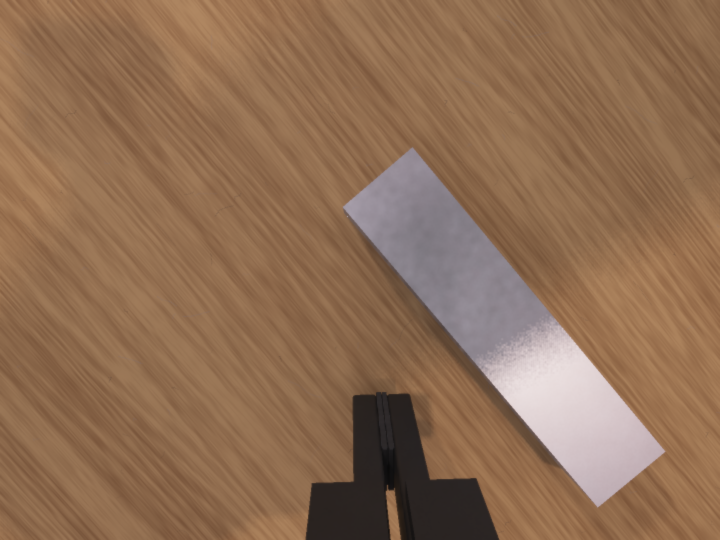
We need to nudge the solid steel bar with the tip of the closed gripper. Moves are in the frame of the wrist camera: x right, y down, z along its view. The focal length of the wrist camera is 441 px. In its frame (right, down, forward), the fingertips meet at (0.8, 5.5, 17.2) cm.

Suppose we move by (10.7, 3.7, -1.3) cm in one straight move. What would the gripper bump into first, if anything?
The solid steel bar

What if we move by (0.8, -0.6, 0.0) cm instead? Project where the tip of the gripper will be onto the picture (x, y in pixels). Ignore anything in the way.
(402, 396)

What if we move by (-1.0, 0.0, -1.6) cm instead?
(354, 424)
